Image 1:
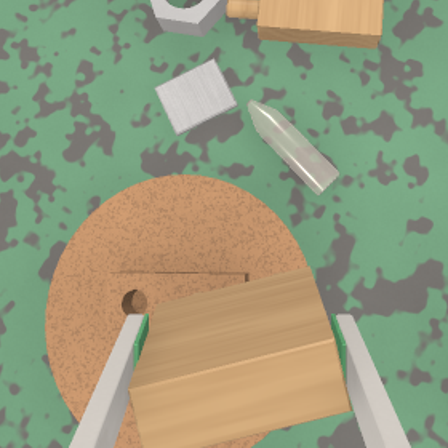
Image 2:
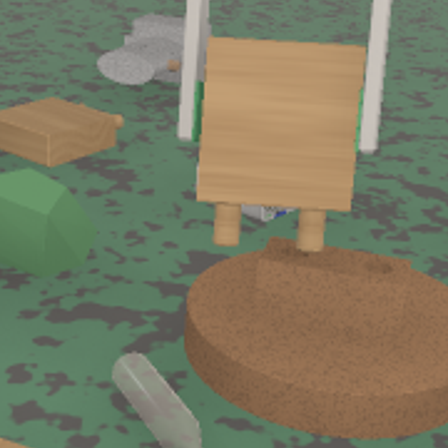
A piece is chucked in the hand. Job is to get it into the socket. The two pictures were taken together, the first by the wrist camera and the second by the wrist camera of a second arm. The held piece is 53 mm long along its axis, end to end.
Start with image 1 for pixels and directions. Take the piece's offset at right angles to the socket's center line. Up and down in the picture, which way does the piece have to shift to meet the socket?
Down

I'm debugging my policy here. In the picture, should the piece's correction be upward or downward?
Downward

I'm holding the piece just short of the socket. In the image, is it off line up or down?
up

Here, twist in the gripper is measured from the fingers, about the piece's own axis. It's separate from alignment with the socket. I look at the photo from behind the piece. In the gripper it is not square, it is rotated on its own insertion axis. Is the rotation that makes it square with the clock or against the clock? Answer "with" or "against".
with

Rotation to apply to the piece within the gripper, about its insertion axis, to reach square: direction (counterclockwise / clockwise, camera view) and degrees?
clockwise, 14°

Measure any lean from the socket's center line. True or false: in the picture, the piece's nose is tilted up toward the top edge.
True

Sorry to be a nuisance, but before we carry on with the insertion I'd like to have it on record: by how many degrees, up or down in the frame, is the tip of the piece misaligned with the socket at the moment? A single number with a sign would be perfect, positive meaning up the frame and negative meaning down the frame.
+17°

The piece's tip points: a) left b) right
a

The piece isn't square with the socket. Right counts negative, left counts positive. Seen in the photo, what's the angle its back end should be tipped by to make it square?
4°

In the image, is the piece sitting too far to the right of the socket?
Yes

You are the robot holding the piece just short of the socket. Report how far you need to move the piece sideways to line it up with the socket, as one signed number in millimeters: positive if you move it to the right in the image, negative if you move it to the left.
-18 mm

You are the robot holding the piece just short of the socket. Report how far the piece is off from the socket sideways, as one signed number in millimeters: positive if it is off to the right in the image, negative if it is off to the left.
+18 mm

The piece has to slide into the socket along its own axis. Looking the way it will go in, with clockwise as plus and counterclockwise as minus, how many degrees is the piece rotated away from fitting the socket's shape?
-14°
